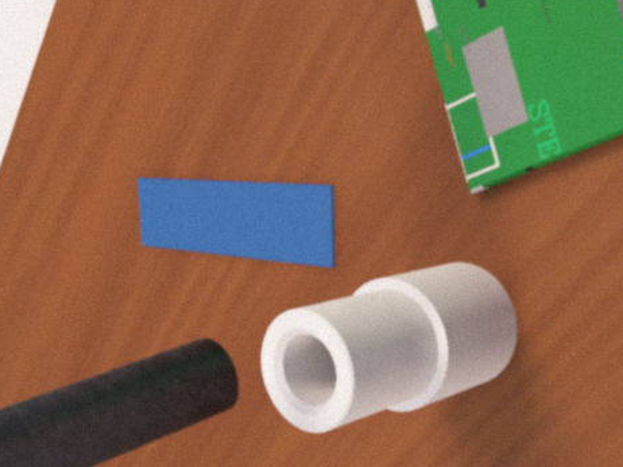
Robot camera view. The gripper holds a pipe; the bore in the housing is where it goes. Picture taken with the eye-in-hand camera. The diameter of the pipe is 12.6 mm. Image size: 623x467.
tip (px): (213, 374)
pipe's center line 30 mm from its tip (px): (51, 437)
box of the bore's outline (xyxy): [277, 335, 332, 408]
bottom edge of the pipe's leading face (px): (226, 410)
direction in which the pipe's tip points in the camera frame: [0.72, -0.29, 0.63]
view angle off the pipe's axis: 56°
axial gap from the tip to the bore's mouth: 16 mm
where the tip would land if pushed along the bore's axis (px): (280, 356)
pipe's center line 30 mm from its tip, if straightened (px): (54, 418)
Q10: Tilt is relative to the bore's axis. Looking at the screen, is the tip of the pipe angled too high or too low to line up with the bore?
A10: Too high
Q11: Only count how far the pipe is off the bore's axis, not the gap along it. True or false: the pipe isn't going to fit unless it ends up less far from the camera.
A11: True
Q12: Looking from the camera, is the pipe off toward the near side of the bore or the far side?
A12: Far side
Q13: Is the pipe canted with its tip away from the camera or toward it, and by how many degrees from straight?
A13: Tip toward the camera, 5°
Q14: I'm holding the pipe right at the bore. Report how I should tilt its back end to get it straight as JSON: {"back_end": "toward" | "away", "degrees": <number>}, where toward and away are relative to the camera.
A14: {"back_end": "toward", "degrees": 5}
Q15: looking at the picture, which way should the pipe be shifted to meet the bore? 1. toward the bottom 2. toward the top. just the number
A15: 1
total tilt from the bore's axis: 6°
